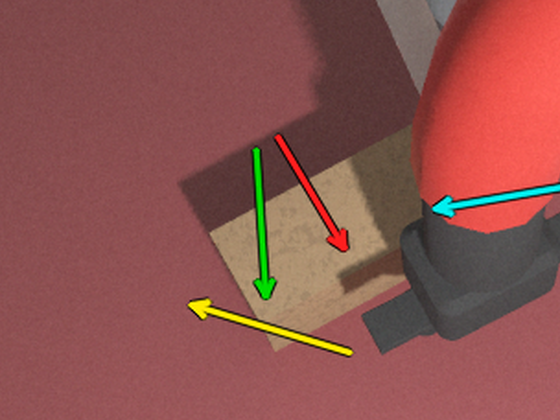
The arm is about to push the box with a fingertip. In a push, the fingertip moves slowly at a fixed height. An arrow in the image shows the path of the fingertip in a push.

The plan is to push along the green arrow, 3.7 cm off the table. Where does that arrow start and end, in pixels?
From (256, 150) to (266, 296)

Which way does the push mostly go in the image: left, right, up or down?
down

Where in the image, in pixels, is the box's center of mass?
(342, 239)

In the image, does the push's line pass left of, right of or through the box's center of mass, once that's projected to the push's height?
Left of it

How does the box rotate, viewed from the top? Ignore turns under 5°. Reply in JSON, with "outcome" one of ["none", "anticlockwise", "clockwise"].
{"outcome": "anticlockwise"}
